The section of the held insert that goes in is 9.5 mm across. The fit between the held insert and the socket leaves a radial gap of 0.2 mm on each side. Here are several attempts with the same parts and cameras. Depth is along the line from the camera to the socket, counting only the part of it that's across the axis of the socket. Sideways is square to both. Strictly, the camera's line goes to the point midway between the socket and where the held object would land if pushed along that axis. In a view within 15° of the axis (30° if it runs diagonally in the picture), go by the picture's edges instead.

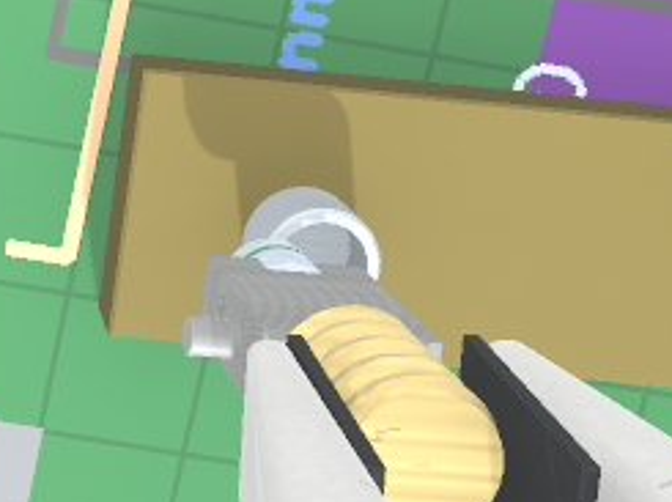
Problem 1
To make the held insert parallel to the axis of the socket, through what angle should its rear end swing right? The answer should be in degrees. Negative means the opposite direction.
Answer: -2
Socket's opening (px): [321, 267]

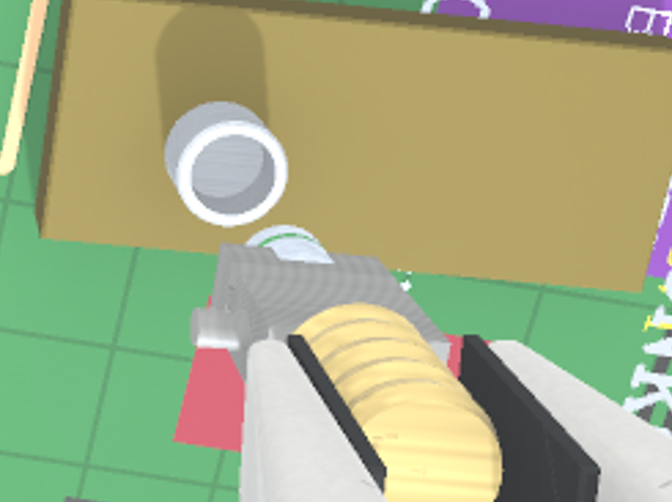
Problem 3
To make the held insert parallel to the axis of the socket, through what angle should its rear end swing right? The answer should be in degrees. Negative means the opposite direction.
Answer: 0
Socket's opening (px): [233, 175]

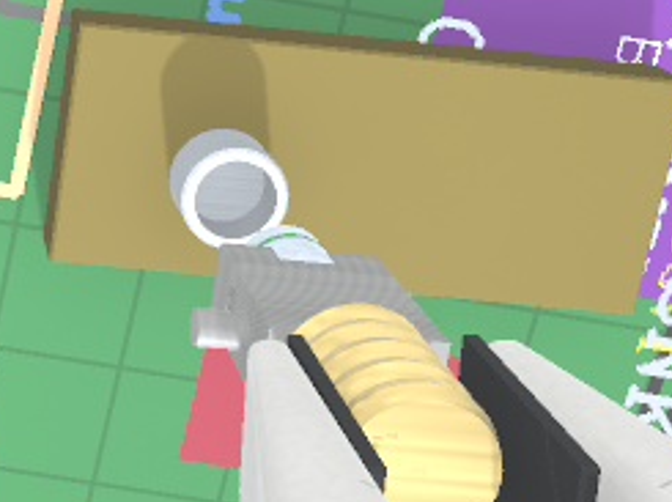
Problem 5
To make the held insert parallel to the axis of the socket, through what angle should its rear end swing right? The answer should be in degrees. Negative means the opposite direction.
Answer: 0
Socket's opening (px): [235, 200]

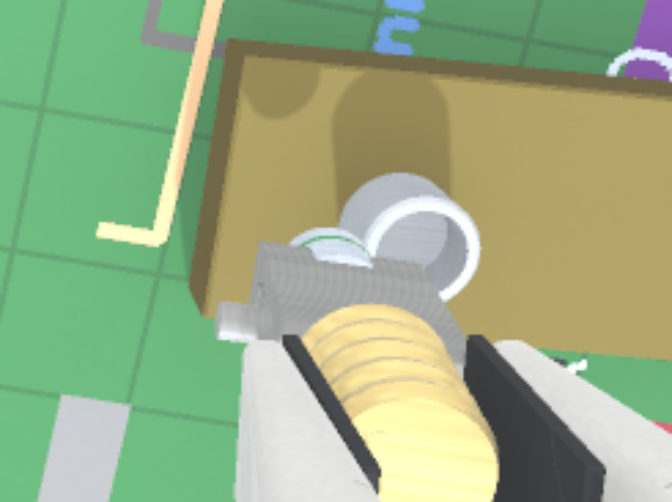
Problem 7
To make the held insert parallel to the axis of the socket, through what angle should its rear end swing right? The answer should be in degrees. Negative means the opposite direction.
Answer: 8
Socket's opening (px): [422, 254]

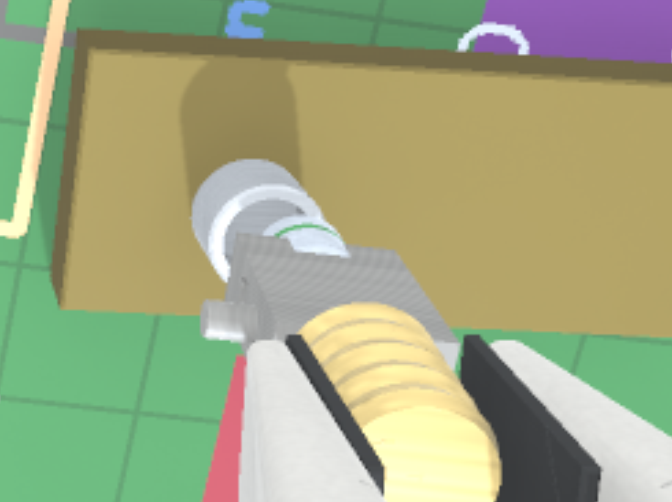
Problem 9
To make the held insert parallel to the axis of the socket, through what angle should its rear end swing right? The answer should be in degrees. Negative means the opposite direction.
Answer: 4
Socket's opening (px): [268, 241]

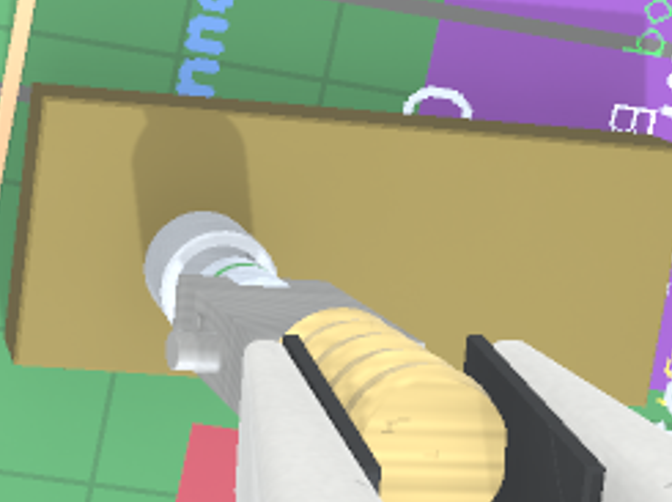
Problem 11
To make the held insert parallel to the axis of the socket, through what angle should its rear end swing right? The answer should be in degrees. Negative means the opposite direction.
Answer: -5
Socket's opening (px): [220, 289]
